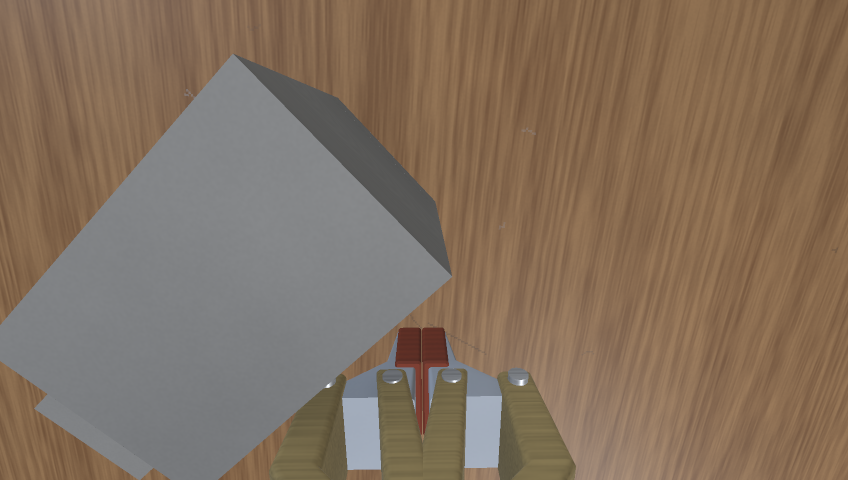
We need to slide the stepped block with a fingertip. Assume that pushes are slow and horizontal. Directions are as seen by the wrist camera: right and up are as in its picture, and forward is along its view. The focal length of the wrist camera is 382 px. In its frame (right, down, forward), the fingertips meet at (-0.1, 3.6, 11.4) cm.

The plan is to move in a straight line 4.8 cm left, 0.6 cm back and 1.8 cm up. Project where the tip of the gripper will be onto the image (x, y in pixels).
(252, 304)

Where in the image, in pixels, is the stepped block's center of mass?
(257, 276)

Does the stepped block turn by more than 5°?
Yes.
